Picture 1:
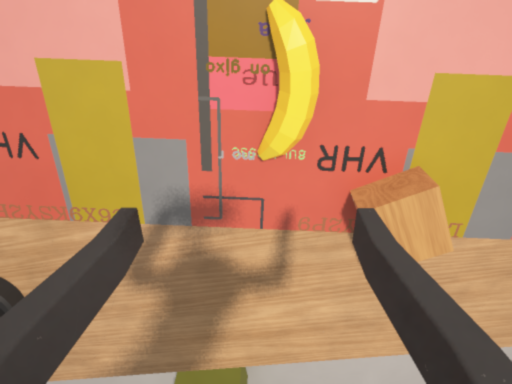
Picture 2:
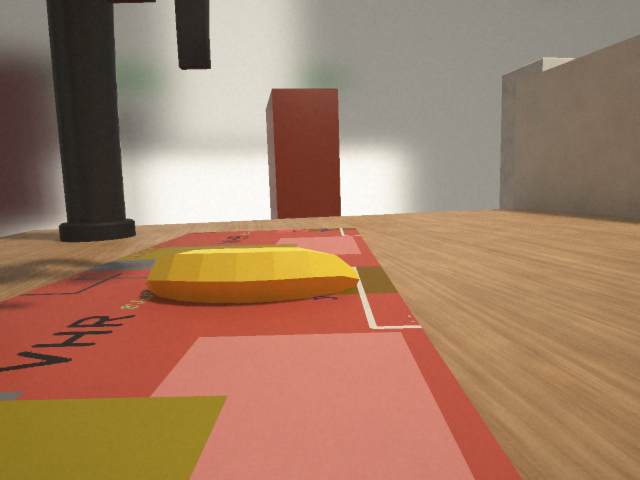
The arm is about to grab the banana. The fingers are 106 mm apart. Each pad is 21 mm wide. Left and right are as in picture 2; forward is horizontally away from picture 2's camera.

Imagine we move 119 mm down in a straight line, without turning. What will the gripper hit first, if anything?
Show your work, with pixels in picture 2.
Path of the gripper's tip: (169, 41) to (184, 247)
Height above the table: 143 mm to 24 mm
Nothing is in the way.
Answer: Nothing
